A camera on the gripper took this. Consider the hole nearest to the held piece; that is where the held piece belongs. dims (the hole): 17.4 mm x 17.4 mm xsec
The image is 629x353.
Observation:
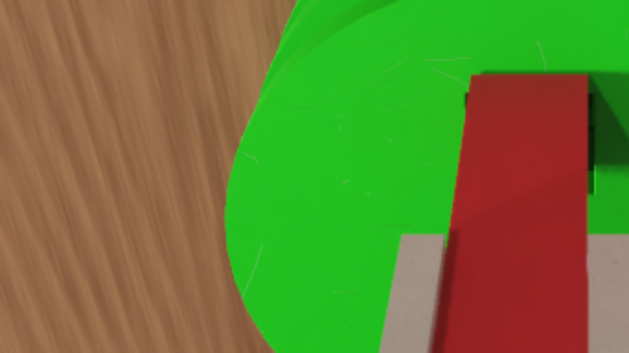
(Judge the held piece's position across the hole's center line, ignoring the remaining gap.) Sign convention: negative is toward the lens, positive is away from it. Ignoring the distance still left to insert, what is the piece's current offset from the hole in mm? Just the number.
-4.7

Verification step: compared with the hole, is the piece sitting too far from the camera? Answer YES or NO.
NO
